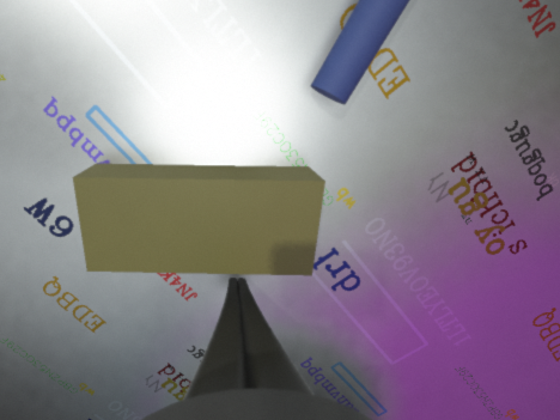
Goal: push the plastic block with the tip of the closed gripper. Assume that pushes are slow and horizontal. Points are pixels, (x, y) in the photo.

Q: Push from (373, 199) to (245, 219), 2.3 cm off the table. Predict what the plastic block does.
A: It slides along with almost no turn.

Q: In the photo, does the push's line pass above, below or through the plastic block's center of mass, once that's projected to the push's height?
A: Through it

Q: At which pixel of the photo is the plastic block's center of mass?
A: (200, 217)
